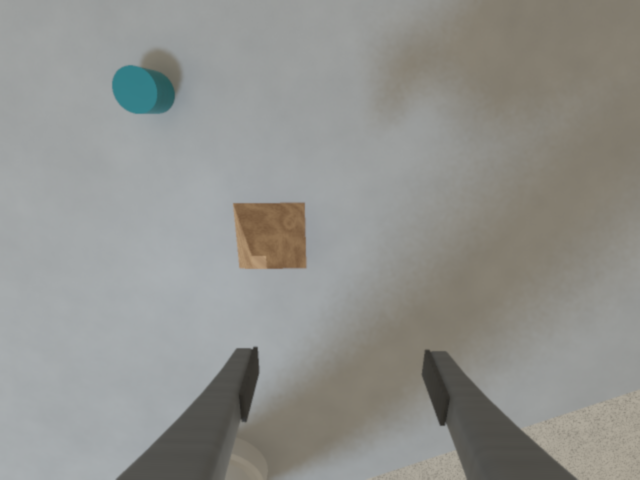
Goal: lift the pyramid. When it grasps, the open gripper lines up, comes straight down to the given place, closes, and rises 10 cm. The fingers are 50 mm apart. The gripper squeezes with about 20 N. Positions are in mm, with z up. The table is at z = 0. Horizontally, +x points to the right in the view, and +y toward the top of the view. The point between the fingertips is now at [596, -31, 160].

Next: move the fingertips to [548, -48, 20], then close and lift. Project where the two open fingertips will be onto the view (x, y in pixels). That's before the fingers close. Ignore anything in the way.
[229, 246] and [300, 246]

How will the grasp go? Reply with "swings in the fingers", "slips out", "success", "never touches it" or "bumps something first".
success
